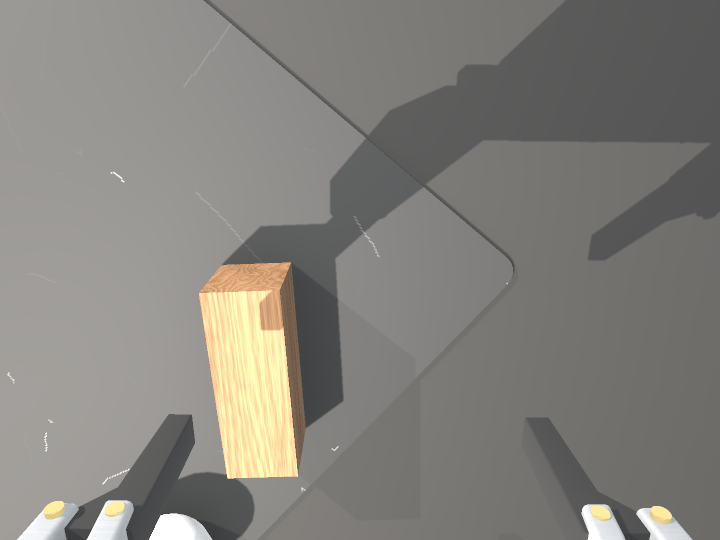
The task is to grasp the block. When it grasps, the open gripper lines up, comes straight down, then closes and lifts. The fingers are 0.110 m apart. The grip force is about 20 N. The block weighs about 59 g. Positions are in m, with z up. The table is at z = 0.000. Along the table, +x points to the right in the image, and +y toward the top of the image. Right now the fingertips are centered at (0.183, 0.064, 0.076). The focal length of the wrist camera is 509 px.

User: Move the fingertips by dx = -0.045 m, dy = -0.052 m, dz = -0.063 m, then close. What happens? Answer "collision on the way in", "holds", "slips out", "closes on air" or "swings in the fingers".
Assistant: holds
